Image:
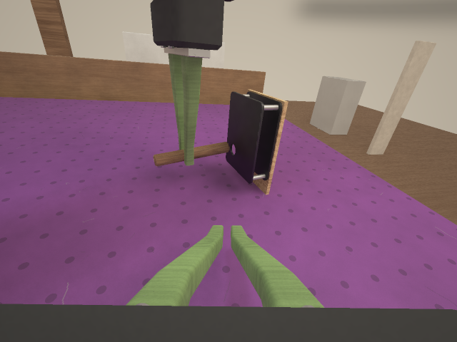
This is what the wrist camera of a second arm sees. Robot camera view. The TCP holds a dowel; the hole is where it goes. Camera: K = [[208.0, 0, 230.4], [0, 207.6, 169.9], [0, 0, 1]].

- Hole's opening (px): [232, 149]
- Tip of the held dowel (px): [227, 146]
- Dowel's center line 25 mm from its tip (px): [209, 150]
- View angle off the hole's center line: 64 deg
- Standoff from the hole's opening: 3.0 mm
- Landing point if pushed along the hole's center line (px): [230, 146]
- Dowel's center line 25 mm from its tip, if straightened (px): [209, 148]

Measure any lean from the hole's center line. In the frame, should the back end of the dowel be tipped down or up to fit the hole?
up

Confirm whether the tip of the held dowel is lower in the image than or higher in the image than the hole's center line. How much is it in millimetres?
4.2 mm higher

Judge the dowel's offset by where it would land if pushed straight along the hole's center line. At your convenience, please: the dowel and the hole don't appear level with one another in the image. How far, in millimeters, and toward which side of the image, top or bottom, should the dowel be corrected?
Toward the bottom, 4.2 mm

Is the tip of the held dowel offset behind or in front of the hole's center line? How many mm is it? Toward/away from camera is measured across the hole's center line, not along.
Can't tell exactly from this view: probably between 4.0 mm in front and 8.0 mm behind. A closer look or another angle would help.
